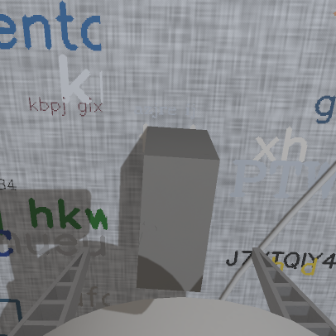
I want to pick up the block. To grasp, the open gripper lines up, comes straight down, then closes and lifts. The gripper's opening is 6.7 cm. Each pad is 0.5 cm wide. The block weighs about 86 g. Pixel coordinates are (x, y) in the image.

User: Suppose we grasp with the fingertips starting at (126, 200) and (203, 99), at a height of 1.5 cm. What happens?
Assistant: It slips out as the fingers close.
